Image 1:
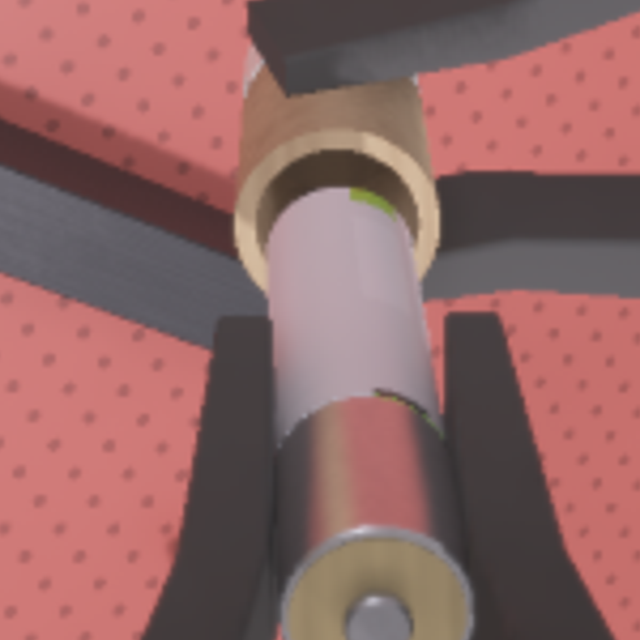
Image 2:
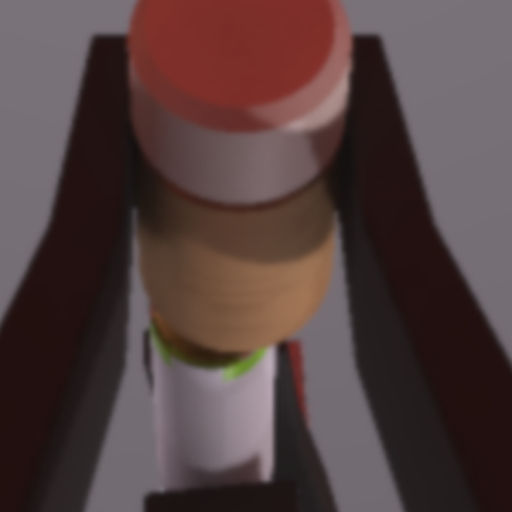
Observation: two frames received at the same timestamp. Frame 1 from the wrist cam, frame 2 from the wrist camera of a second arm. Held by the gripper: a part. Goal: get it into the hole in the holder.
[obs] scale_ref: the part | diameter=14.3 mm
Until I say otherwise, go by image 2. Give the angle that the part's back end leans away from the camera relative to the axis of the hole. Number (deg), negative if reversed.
-2
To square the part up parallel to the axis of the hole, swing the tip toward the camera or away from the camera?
toward
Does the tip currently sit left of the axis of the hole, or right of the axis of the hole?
left
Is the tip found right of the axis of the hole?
no
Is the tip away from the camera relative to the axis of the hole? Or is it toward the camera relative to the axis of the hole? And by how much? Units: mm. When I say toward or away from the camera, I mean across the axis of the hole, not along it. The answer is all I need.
0.2 mm toward
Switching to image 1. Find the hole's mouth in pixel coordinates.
(337, 225)
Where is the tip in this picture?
(339, 252)
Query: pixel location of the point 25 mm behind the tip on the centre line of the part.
(355, 406)
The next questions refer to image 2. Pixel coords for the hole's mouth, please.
(235, 253)
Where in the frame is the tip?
(211, 304)
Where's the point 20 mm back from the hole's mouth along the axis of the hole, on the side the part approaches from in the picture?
(233, 349)
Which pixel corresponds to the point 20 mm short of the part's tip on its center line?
(213, 399)
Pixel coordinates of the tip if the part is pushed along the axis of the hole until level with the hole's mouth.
(212, 254)
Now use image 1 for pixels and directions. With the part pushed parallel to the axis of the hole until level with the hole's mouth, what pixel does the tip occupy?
(337, 202)
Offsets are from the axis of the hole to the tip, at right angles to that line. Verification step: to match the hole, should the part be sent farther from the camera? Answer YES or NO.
YES
